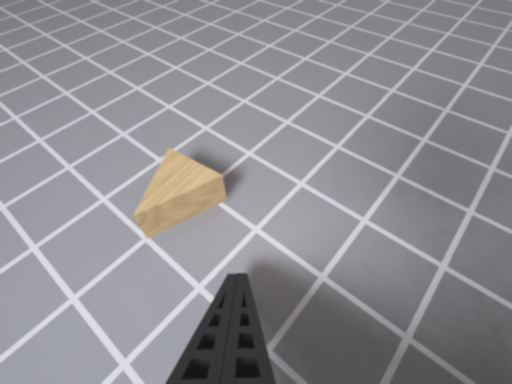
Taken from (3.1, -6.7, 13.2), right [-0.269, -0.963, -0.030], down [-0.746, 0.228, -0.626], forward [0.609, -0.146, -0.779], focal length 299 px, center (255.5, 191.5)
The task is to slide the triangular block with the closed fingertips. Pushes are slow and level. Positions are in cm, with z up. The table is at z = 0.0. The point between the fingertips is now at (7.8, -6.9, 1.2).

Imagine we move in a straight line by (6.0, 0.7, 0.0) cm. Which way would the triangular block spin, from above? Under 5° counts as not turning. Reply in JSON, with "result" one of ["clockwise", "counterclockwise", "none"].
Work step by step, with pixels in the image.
The push goes from (238, 288) to (198, 185).
In the image, it goes mostly up.
The center of mass is at (180, 190).
The push's line passes right of the center of mass.
Pushing up, right of the center of mass, turns it counterclockwise.
Answer: {"result": "counterclockwise"}
